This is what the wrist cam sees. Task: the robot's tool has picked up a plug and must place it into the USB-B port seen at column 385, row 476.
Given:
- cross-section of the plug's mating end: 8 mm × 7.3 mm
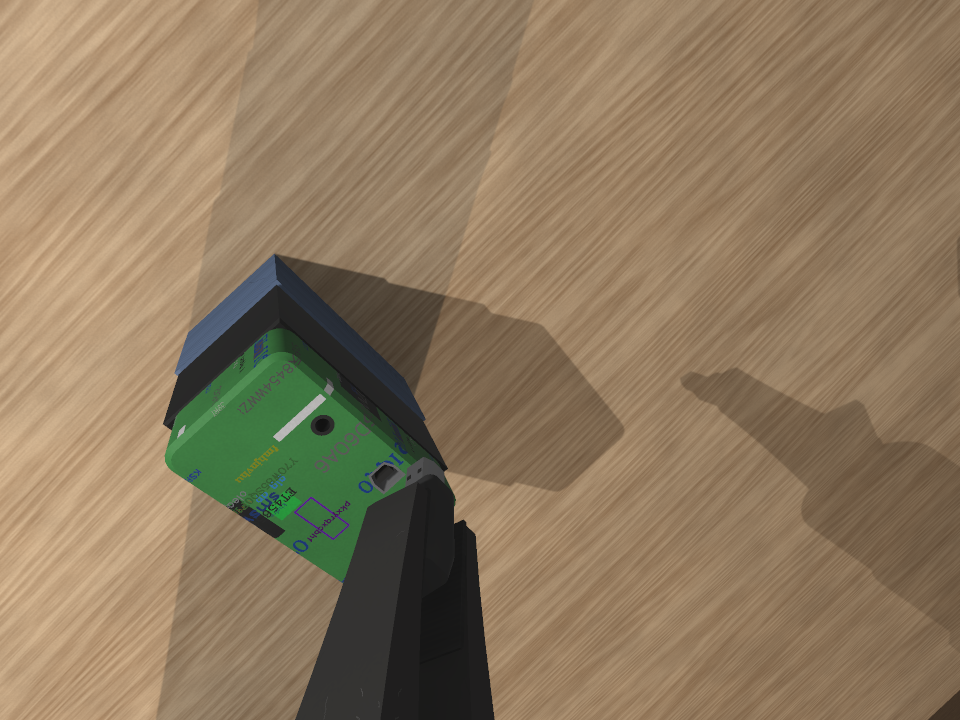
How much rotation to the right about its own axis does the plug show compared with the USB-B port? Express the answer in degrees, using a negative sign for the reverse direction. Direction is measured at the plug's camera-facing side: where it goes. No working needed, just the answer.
1

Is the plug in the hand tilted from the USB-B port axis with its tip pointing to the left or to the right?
right

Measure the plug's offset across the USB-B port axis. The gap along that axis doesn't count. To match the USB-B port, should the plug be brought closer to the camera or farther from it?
Farther

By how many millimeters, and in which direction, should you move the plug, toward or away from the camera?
25.2 mm away from the camera

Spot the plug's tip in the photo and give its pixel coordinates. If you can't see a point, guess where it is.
(424, 470)

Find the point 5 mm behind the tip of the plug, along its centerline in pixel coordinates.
(423, 481)

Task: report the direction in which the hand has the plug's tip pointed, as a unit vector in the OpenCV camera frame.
[-0.05, -0.39, 0.92]

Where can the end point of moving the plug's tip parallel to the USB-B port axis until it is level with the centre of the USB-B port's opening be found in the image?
(394, 403)

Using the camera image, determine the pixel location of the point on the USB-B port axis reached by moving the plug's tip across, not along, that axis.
(412, 555)

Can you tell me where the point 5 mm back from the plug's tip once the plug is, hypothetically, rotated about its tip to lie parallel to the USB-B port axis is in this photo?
(428, 481)
